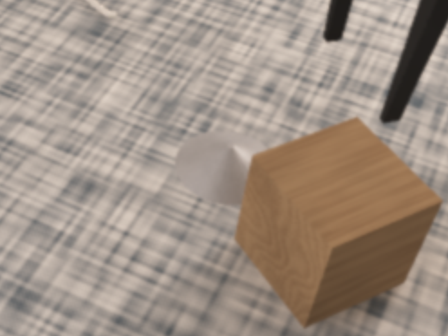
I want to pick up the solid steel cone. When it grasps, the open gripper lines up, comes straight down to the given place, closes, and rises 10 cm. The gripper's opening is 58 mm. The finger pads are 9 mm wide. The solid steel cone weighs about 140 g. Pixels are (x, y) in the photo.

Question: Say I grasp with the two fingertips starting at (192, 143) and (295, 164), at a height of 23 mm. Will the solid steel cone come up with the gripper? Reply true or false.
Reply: false
